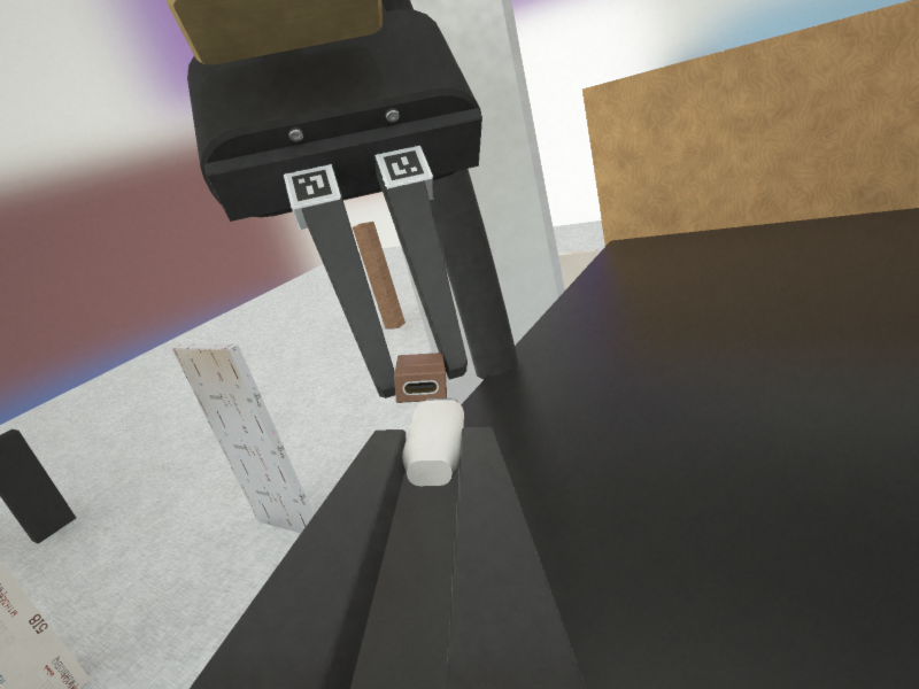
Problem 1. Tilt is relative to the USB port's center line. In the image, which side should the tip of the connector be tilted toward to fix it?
Left
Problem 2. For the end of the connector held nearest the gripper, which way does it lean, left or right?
left
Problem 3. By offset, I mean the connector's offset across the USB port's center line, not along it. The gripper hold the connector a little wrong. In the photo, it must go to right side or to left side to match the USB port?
Left side
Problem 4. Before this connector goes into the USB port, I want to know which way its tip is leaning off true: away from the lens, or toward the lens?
Toward the lens
